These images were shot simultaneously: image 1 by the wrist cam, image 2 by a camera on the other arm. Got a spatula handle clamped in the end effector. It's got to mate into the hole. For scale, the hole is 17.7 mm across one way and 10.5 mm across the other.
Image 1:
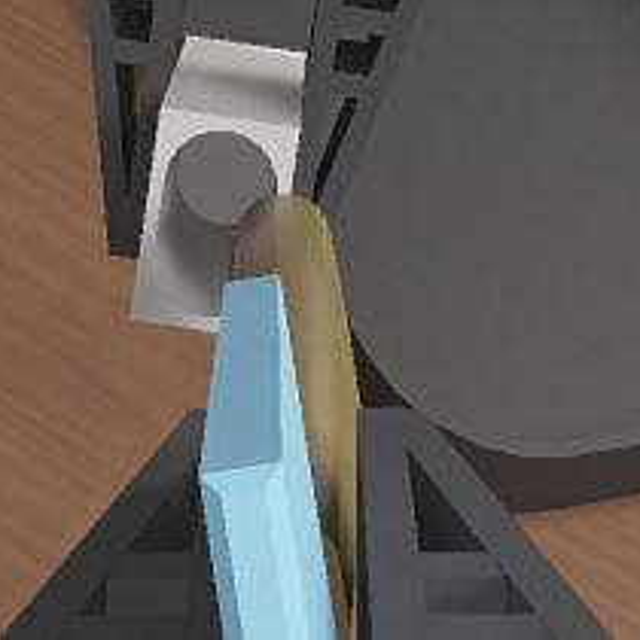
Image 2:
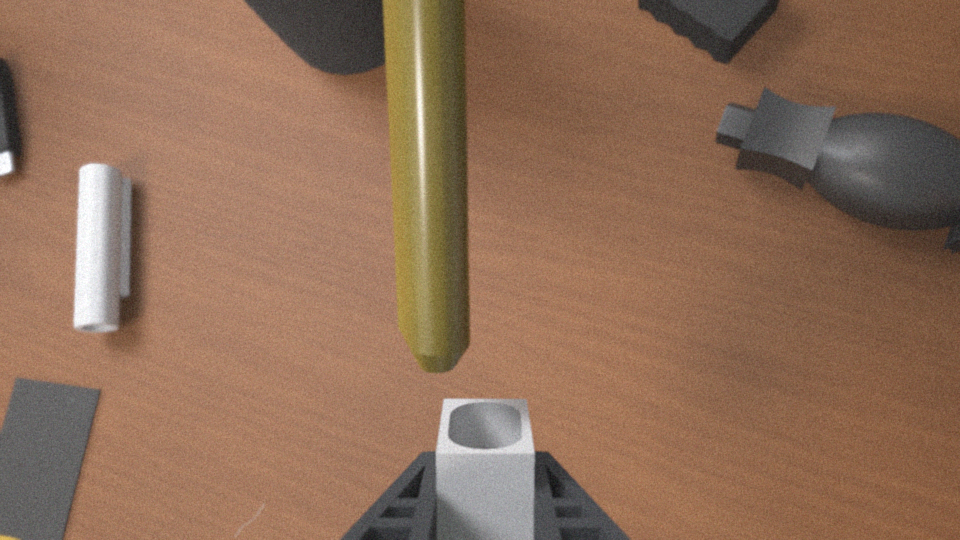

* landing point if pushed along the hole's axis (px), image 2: (434, 420)
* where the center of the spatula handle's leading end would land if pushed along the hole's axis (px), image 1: (291, 249)
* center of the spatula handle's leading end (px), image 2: (433, 359)

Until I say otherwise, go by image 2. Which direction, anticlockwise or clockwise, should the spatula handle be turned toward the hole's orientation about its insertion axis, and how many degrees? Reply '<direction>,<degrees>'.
clockwise,18
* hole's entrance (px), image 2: (485, 423)
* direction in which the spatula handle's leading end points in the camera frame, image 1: [-0.02, 0.04, 1.00]

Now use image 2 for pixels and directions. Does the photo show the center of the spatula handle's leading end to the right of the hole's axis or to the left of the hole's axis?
left

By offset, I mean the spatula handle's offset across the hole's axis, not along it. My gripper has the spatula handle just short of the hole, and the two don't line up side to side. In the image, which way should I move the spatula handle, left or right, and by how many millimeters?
Right, 7.3 mm

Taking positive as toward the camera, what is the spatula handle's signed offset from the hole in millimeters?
-1.5 mm

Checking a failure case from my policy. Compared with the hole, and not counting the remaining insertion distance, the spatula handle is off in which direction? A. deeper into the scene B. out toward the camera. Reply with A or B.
A

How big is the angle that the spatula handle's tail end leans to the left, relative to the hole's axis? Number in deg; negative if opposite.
1

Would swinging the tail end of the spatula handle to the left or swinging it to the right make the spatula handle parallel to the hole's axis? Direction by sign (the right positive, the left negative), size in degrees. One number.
1

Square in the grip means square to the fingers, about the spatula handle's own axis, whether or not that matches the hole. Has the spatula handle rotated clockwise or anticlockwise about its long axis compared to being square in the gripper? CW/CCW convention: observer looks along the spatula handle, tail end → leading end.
anticlockwise
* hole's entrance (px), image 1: (214, 224)

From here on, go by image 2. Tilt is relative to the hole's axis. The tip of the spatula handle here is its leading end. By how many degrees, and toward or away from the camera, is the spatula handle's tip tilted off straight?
7 degrees, away from the camera.
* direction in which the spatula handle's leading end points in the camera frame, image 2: [0.01, 0.95, 0.32]
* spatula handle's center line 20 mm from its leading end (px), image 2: (429, 224)
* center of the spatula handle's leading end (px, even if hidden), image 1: (289, 276)
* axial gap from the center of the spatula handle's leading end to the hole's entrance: 9.3 mm
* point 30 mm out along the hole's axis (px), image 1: (195, 317)
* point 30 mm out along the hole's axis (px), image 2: (485, 216)

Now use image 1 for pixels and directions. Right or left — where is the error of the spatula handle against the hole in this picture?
Right

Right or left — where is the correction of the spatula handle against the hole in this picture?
Left

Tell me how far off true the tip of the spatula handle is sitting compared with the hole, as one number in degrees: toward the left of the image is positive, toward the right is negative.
2°
